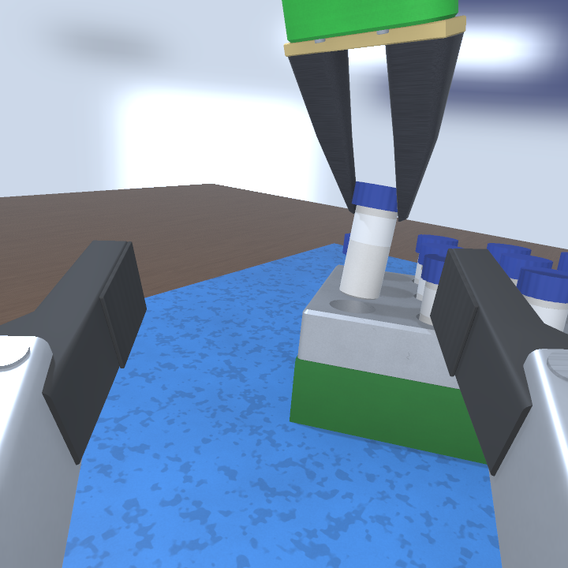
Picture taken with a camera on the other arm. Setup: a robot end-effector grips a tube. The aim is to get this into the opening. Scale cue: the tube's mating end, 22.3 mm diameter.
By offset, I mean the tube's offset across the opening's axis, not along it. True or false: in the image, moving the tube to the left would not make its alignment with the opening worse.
True
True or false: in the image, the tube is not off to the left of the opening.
True
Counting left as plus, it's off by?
-2.5 mm
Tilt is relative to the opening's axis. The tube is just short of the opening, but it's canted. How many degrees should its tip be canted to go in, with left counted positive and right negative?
-4°
